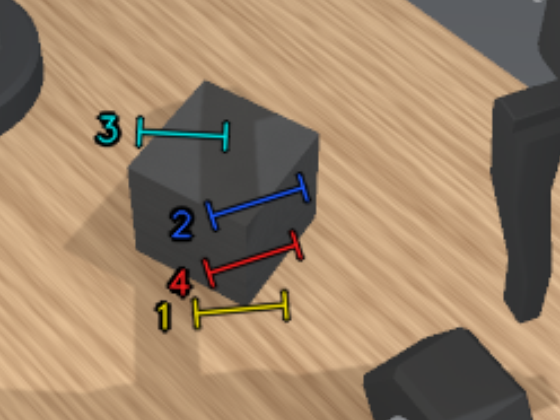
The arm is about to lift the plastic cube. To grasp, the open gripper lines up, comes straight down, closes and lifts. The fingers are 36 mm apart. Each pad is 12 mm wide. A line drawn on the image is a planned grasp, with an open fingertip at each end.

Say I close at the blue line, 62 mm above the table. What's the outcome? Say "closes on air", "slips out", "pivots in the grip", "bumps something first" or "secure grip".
closes on air
